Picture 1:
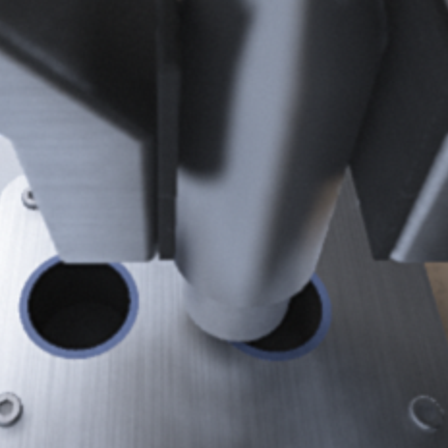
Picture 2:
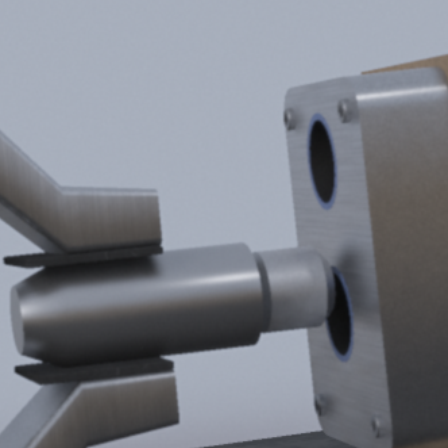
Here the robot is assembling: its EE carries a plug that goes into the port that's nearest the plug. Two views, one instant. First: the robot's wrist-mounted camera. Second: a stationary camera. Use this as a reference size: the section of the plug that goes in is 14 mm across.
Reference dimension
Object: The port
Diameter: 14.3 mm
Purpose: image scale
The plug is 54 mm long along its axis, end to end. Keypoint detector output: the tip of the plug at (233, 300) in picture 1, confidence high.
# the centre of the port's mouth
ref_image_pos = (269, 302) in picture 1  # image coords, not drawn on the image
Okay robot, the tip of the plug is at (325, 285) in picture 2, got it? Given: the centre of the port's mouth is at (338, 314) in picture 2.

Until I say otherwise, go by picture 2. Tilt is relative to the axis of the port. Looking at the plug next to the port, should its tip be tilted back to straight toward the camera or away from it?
Its tip should be tilted back toward the camera.
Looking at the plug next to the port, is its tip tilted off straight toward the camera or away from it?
Its tip is tilted off away from the camera.
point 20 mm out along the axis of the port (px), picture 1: (294, 220)
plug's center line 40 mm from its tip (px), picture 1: (269, 79)
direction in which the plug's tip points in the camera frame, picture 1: [0.03, 0.66, 0.75]
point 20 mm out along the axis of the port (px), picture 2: (225, 328)
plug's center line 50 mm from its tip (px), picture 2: (40, 317)
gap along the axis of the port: 2 mm
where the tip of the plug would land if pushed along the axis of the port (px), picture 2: (334, 283)
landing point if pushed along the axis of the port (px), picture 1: (232, 305)
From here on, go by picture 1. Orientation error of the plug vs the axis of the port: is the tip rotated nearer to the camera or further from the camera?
nearer
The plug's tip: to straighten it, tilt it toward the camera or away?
Away, by 2°.
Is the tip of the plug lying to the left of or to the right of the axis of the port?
left
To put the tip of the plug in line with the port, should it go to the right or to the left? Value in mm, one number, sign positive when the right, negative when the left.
+5
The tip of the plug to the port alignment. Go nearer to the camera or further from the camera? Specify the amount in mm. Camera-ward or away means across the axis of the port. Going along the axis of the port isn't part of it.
further, 2 mm
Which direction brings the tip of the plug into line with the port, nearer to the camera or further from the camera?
further
